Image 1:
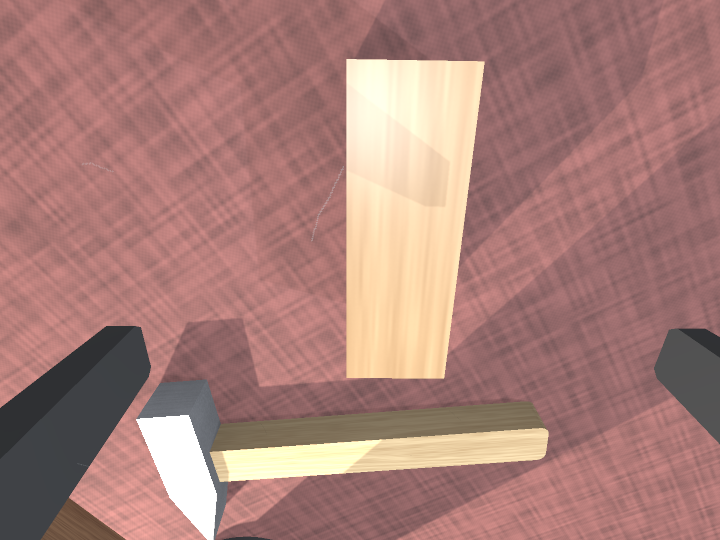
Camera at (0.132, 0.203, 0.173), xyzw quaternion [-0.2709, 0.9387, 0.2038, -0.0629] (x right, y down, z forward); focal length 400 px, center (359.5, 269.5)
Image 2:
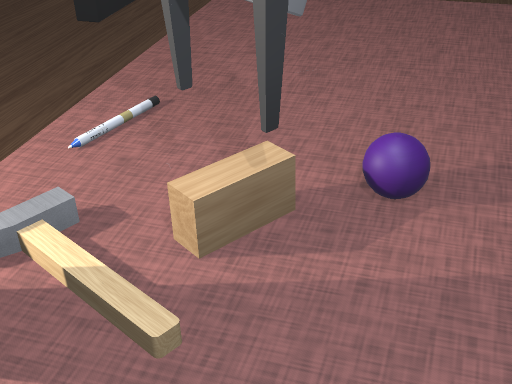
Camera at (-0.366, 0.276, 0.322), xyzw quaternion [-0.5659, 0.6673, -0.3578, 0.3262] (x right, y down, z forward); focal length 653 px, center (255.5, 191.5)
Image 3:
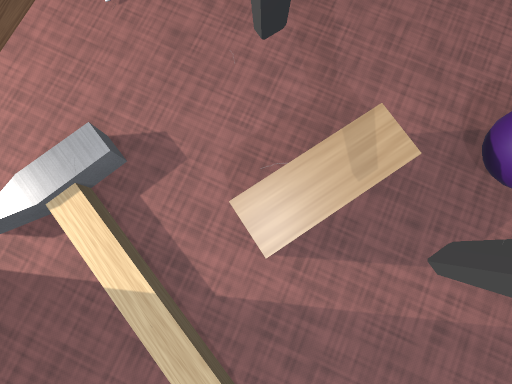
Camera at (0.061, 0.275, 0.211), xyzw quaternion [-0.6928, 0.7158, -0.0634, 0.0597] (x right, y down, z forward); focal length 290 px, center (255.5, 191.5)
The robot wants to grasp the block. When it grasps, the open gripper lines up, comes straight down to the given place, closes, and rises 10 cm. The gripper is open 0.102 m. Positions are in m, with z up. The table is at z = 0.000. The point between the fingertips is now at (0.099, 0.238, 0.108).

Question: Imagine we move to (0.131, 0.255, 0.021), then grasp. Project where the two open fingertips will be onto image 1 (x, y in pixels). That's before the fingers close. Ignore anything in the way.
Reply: (159, 210) and (420, 212)

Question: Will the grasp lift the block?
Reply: No

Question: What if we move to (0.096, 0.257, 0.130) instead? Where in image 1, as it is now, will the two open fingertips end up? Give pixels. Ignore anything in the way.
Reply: (59, 519) and (678, 519)

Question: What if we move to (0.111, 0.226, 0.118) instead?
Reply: (66, 296) and (716, 300)
